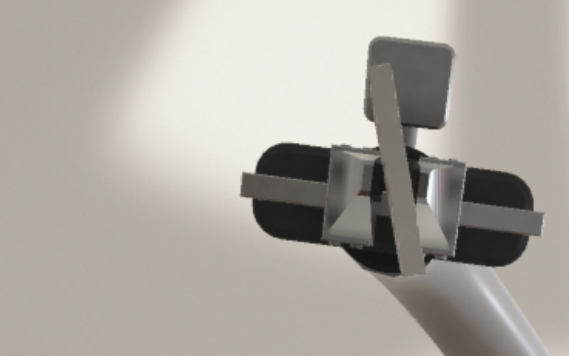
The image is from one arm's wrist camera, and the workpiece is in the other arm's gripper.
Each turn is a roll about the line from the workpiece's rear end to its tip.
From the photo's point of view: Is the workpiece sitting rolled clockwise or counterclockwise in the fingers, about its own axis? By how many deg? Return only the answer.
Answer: Counterclockwise, 17°
